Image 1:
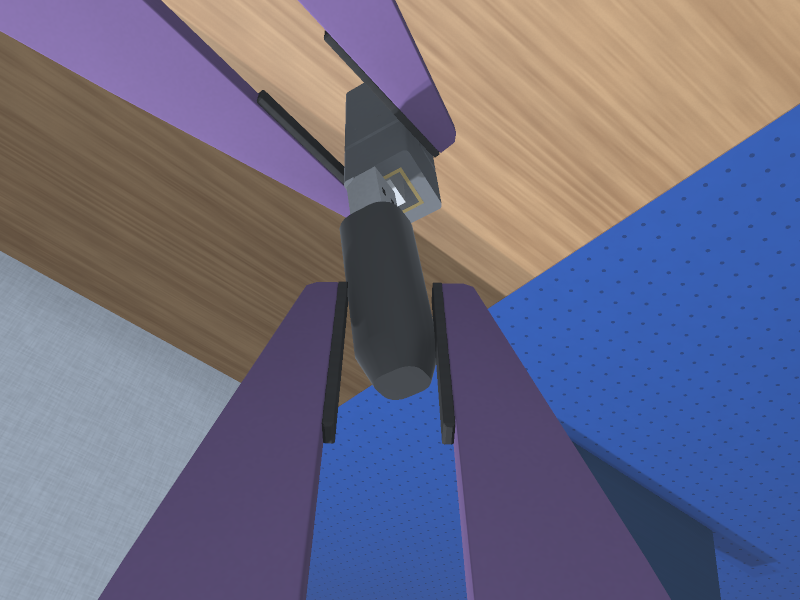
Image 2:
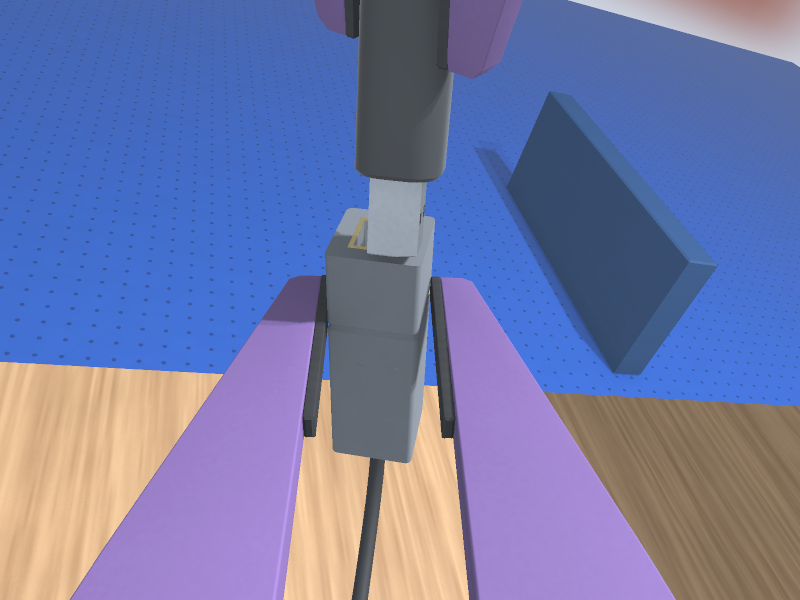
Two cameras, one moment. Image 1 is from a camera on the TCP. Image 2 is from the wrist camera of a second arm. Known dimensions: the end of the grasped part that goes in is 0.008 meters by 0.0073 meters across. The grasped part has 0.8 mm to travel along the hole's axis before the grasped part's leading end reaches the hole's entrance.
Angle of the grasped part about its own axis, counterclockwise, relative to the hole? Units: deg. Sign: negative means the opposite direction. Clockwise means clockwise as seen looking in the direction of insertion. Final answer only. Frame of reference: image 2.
0
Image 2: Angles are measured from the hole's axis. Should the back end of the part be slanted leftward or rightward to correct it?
It should be slanted leftward.
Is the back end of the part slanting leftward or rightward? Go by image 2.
It slants rightward.
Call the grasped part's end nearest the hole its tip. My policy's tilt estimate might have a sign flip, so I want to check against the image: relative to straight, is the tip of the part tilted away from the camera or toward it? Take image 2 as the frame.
The tip is tilted toward the camera.
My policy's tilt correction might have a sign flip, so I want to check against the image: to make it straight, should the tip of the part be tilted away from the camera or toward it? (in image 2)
The tip should be tilted away from the camera.
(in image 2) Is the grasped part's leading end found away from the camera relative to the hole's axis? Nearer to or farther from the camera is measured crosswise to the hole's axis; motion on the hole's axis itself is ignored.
No
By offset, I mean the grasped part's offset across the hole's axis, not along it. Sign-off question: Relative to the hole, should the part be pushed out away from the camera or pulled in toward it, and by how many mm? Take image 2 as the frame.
Out away from the camera, 5 mm
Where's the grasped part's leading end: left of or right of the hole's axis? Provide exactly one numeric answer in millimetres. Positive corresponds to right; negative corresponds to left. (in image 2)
2
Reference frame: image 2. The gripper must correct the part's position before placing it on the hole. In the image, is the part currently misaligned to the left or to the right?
To the right
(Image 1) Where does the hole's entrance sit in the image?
x=393, y=195
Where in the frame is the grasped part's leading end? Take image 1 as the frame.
x=369, y=187
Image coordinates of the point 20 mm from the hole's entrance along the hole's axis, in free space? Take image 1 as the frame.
x=398, y=253
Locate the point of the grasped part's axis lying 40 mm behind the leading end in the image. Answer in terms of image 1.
x=395, y=343
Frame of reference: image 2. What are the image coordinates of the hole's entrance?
x=382, y=235
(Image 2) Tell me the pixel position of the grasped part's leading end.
x=395, y=247
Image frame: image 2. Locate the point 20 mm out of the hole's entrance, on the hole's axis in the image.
x=384, y=113
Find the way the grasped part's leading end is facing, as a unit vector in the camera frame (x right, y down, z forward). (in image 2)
[-0.06, 0.90, 0.43]
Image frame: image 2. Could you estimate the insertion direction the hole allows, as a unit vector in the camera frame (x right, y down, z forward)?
[-0.03, 0.81, 0.58]
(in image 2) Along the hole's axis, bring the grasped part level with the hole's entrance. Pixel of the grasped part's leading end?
x=395, y=252
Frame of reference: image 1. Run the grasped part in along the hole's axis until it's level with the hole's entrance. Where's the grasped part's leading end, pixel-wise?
x=369, y=184
